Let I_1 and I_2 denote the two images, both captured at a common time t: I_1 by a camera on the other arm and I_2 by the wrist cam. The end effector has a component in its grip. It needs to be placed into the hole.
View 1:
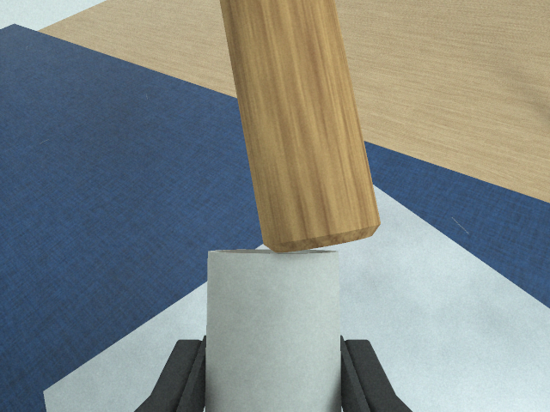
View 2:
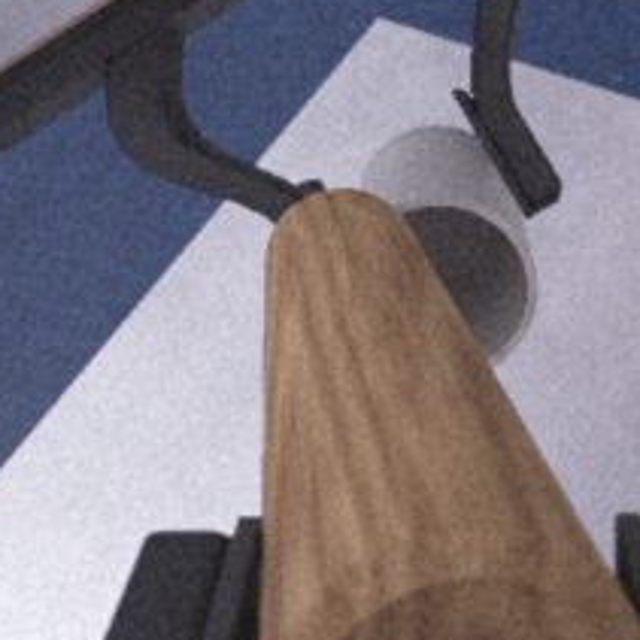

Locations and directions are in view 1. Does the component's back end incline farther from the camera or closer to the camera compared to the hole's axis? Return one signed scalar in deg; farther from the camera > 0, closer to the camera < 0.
-2
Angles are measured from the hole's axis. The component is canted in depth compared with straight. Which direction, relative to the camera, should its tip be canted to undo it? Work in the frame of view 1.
Toward the camera
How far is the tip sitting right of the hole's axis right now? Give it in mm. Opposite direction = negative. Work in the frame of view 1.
10.2
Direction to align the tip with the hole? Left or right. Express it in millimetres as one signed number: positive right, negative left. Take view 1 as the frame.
-10.2
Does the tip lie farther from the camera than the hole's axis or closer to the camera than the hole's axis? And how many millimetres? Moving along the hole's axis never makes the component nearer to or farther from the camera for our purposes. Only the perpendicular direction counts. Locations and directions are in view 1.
11.2 mm closer
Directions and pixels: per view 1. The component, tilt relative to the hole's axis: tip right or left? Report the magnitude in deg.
10 deg right
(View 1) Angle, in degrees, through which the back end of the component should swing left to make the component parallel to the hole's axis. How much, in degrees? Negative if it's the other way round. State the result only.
-10
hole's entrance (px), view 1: (273, 251)
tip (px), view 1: (322, 243)
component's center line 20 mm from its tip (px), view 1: (303, 142)
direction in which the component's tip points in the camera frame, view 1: [0.18, 0.98, -0.07]
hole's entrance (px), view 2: (439, 290)
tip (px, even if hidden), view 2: (340, 261)
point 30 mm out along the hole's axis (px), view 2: (442, 386)
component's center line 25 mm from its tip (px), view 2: (354, 311)
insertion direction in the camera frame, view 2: [0.03, -0.19, 0.98]
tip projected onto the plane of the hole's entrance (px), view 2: (341, 256)
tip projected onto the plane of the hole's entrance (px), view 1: (322, 253)
